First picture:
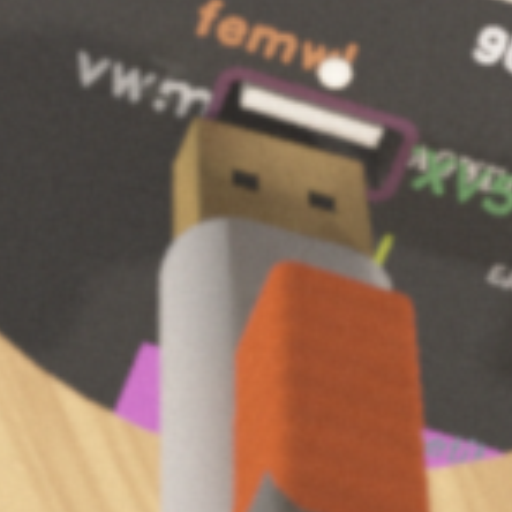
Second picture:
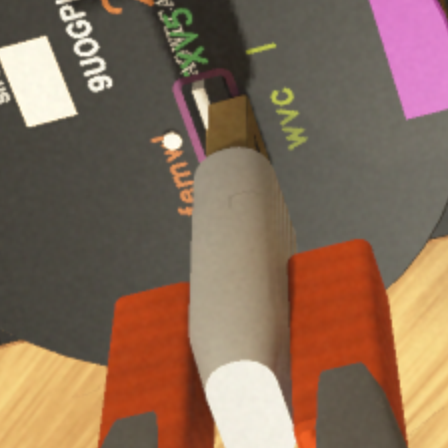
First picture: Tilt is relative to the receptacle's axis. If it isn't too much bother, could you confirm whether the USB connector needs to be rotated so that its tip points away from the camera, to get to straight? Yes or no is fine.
Yes

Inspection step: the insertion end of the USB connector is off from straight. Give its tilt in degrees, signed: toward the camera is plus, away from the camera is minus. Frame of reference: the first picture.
3°

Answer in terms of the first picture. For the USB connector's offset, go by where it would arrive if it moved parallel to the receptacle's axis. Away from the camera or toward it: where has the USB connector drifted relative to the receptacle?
Away from it

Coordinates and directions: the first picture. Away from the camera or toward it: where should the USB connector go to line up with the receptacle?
Toward it

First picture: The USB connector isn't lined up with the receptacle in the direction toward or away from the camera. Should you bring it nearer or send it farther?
Nearer

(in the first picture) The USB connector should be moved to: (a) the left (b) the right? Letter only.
b

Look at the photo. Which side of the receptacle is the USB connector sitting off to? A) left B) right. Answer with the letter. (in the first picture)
A

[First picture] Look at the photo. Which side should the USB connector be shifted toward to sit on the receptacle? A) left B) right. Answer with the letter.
B

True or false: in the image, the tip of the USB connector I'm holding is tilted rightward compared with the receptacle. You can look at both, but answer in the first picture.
False

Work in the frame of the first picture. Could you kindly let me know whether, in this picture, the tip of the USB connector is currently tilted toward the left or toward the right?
The tip is tilted toward the left.

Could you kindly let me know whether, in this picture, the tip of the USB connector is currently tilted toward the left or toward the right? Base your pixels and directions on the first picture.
The tip is tilted toward the left.
